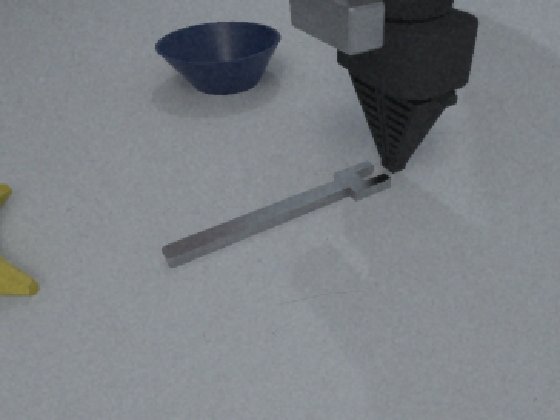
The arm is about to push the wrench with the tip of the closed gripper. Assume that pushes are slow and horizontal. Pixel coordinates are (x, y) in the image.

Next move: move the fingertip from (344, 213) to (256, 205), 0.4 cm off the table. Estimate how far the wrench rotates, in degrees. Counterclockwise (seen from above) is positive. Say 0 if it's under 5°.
0
